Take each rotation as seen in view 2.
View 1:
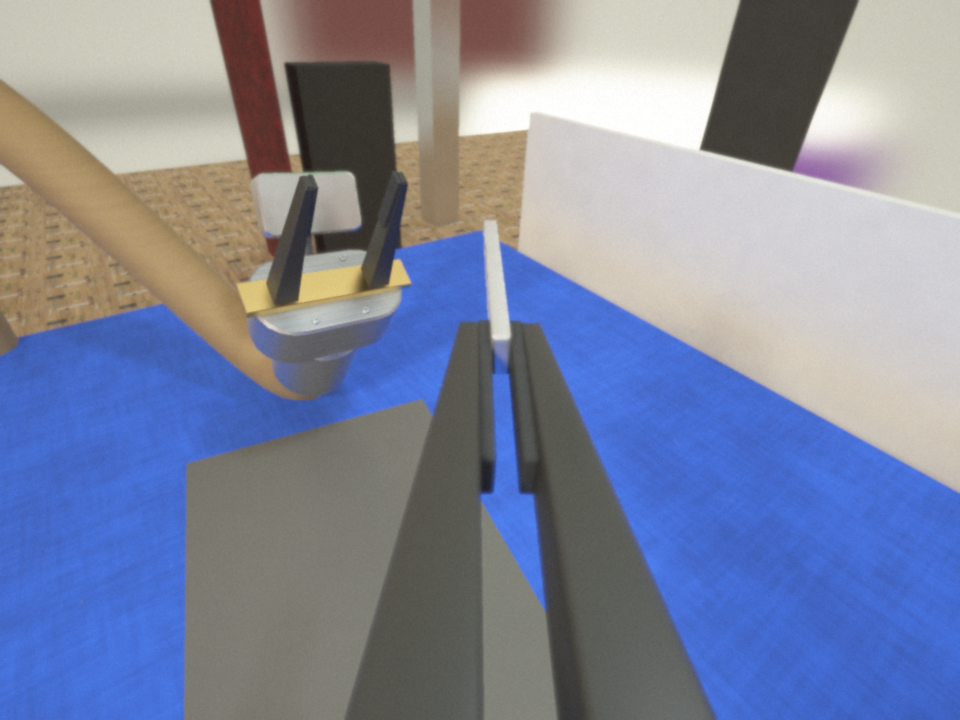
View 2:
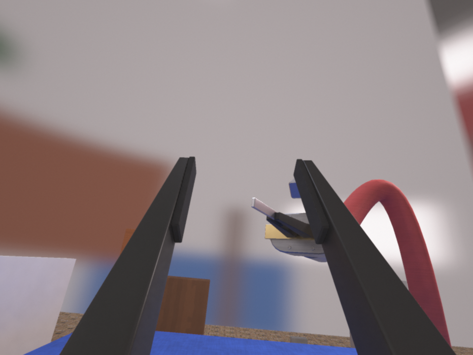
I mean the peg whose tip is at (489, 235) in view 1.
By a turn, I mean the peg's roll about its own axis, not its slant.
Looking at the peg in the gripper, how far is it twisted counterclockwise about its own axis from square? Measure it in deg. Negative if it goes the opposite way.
-3
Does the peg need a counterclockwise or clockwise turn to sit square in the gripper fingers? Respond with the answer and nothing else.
Counterclockwise
